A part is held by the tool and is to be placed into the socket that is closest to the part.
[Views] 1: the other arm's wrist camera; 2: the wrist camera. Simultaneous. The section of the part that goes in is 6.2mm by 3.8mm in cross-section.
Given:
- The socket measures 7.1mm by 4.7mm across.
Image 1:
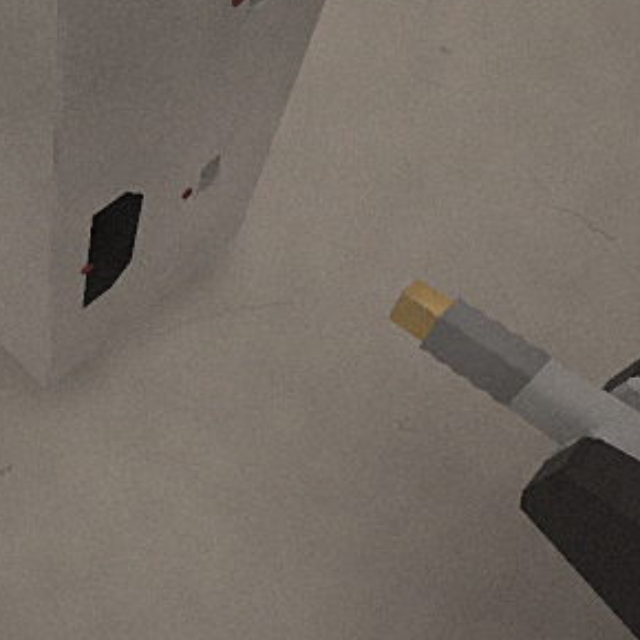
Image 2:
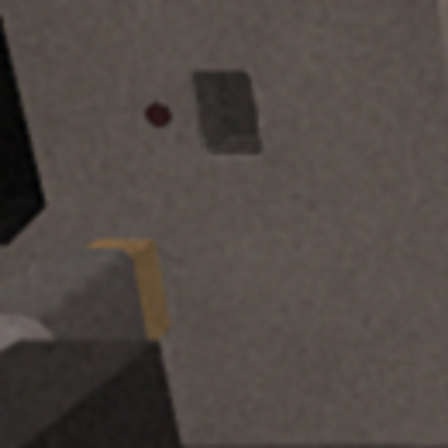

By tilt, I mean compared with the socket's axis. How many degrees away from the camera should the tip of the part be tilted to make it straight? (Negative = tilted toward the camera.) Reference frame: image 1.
-4°
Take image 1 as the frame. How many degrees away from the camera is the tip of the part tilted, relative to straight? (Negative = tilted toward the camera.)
4°
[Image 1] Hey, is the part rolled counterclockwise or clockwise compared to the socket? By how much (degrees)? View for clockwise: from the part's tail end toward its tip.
0 degrees
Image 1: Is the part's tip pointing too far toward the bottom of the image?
Yes
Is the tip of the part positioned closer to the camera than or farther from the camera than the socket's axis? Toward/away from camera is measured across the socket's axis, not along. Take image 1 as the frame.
Farther
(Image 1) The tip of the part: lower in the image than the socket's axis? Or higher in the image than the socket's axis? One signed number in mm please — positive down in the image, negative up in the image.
-1.8
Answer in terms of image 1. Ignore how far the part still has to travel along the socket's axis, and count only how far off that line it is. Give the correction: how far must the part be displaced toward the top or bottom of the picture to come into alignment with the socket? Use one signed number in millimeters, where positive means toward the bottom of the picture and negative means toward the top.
+1.8 mm
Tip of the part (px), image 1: (402, 298)
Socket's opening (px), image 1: (209, 175)
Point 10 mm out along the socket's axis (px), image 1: (260, 212)
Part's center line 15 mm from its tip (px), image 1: (504, 366)
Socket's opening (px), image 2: (226, 114)
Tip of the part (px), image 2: (135, 283)
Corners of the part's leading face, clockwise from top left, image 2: (98, 237), (156, 238), (172, 328), (115, 327)
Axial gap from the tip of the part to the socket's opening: 32.7 mm
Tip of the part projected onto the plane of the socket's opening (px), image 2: (273, 131)
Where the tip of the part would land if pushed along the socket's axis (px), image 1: (222, 170)
